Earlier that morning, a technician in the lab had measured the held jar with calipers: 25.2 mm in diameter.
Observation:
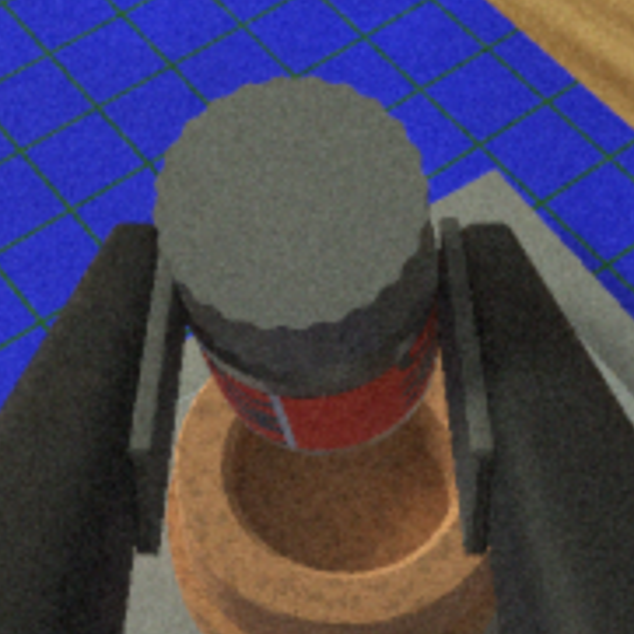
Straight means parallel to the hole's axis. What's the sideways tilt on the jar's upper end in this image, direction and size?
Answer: Left, 4°
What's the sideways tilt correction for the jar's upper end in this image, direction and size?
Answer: Right, 4°
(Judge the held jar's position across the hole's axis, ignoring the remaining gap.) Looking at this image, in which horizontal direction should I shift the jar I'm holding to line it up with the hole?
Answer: To the right.
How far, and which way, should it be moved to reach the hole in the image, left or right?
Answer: 2.5 mm right
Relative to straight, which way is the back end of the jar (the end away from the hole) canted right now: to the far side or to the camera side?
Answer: Camera side
